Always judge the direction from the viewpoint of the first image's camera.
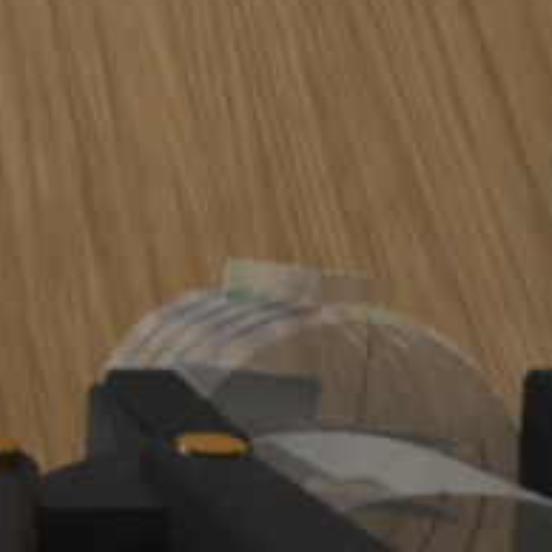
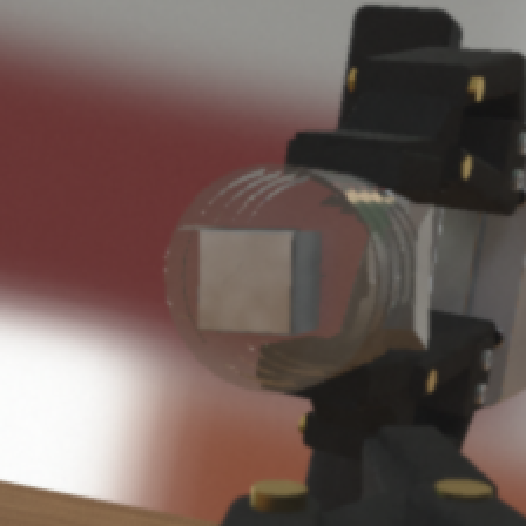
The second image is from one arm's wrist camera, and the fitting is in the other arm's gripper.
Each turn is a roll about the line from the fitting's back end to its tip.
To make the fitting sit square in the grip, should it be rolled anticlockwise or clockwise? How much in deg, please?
7 degrees anticlockwise

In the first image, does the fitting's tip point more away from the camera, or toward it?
Away

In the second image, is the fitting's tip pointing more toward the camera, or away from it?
Toward

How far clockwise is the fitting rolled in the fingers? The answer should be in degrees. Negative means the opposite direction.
7
